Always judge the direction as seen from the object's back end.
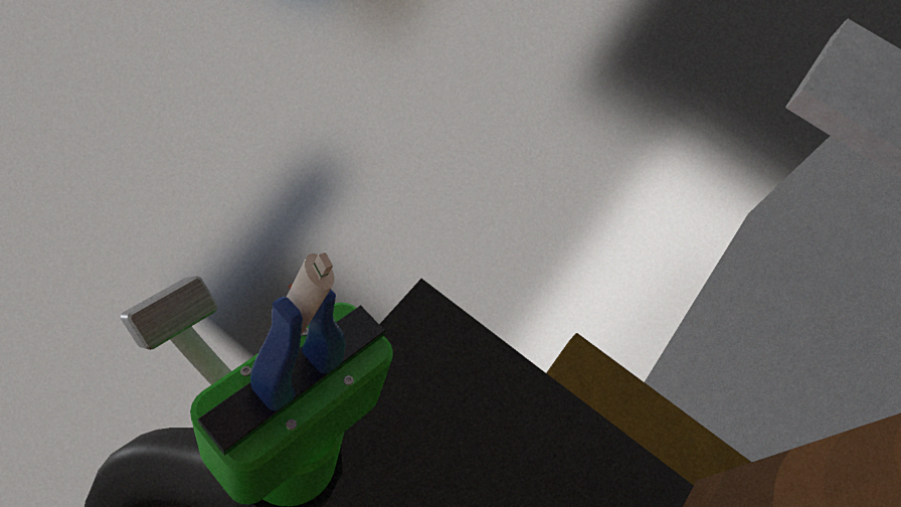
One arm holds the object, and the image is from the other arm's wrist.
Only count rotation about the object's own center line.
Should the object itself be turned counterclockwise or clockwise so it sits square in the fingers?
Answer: Clockwise
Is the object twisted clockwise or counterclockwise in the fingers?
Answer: Counterclockwise
